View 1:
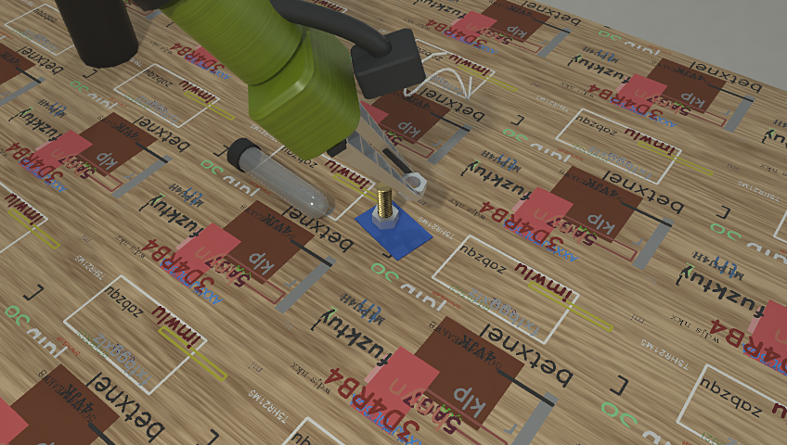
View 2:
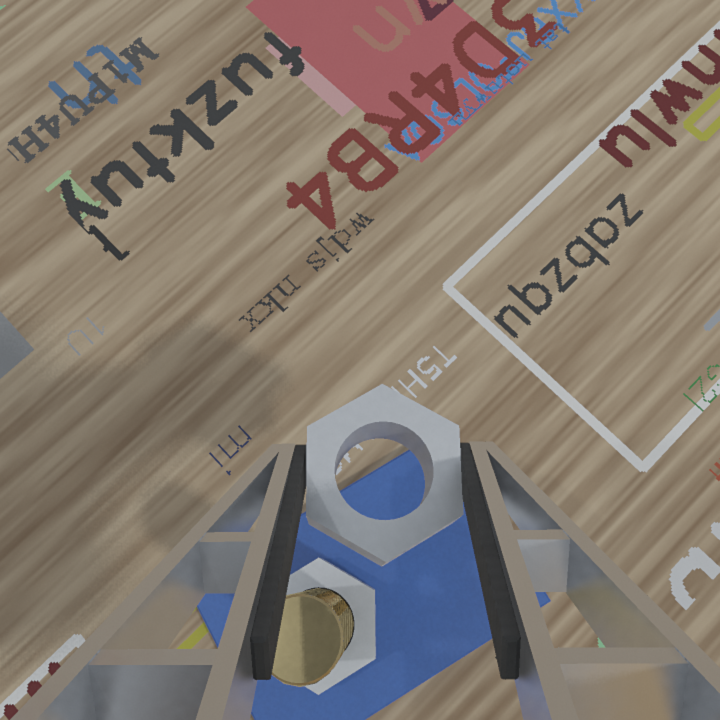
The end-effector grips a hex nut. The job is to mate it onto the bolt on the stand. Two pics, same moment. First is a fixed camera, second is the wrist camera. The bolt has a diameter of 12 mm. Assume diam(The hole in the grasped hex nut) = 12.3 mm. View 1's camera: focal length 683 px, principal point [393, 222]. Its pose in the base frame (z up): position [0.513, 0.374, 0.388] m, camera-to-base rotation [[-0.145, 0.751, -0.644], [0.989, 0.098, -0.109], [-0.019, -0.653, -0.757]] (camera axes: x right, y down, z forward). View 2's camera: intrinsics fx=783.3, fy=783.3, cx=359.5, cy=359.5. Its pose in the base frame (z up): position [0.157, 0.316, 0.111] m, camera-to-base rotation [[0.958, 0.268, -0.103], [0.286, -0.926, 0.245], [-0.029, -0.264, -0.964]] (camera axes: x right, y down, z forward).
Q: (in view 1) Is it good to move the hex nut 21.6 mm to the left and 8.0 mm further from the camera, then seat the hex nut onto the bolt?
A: No. Tilt the hex nut's rear end 3° to the left and 3° further from the camera, pivoting on its leading end. Then make that move, and slide it straight on.
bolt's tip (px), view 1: [384, 186]
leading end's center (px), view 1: [412, 191]
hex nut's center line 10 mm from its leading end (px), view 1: [412, 182]
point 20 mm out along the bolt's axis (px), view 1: [383, 168]
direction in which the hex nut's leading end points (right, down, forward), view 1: [-0.03, 0.62, 0.79]
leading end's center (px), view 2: [380, 482]
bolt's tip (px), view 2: [299, 639]
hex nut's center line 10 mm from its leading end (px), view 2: [384, 470]
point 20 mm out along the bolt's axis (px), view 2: [280, 653]
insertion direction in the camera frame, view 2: [0.03, 0.26, 0.96]
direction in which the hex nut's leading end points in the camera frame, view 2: [-0.03, 0.31, 0.95]
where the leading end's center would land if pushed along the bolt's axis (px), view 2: [380, 484]
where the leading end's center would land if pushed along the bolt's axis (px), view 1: [412, 193]
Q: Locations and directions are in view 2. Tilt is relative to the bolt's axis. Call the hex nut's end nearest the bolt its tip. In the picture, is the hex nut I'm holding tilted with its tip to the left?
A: Yes
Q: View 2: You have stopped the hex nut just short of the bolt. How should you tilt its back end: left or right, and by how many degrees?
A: Left, 3°
